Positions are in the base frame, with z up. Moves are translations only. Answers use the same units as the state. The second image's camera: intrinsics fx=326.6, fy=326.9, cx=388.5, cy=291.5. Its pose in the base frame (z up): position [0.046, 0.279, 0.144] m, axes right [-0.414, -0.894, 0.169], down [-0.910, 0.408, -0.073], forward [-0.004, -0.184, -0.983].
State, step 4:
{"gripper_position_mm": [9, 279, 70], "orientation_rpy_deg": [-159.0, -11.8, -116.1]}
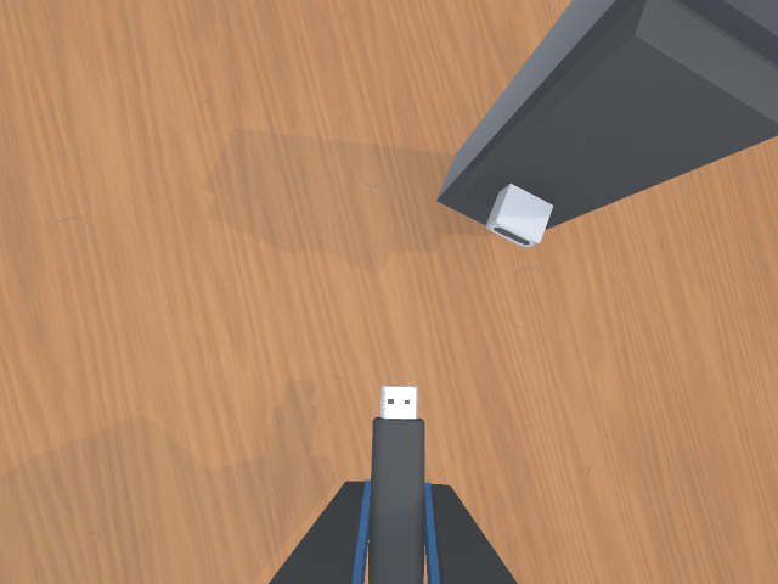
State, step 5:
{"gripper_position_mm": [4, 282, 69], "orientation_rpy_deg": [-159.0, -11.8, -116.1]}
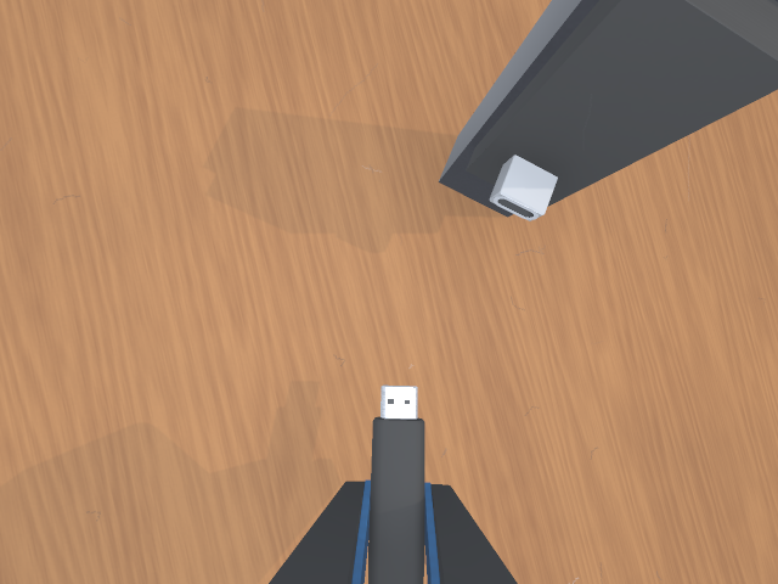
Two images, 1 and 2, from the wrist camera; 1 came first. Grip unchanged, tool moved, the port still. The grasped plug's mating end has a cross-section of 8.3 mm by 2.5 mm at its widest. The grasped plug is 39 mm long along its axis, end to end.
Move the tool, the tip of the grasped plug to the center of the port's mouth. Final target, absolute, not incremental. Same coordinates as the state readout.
[30, 244, 79]
